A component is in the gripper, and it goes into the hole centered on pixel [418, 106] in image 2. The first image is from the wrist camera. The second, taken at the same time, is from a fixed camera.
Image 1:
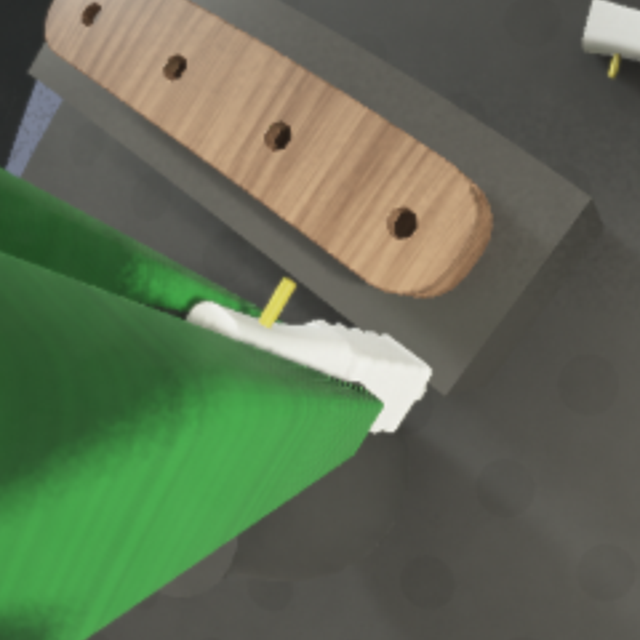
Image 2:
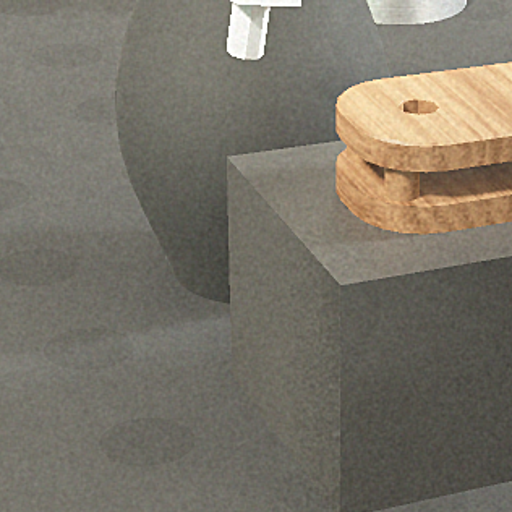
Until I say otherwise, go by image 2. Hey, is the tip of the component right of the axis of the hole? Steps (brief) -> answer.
Tip at [244, 53], hole at [418, 106]
Gap along the axis ≈ 2.8 mm
Pushed straight in, it lands at [244, 71]
Its miss has a component of 173.9 px left
Scale that way ≈ 6.82 px/mm
Offset = 173.9 / 6.82 = 25.5 mm
Answer: no
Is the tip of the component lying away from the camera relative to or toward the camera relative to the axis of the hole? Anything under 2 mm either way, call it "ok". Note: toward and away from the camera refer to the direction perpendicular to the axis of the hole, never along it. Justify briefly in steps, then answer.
Image 2: tip at [244, 53], hole at [418, 106]
Image 1: tip at [412, 386], hole at [401, 223]
Let g be the gap along the axis, d the offset away from image 2's camera, and s the offset to the right in image 2
s ≈ -25.5 mm
In image 2 it looks 6.9 mm out along the axis: 0.92 g + 0.38 d + 0.02 s = 6.9
In image 1 it looks 24.1 mm across the axis (down is positive): 0.84 d - 0.54 s = 24.1
Solving: g = 3.0 mm, d = 12.3 mm
Answer: away
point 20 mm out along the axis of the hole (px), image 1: [360, 204]
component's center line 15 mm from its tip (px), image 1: [371, 381]
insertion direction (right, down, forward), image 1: [0.31, -0.10, 0.94]
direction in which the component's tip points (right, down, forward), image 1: [0.43, 0.00, 0.90]
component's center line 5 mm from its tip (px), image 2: [249, 21]
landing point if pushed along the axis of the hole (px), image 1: [417, 385]
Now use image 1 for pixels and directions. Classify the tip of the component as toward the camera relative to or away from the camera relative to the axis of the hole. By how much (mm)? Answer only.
7.2 mm toward
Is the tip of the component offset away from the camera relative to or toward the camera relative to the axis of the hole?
toward
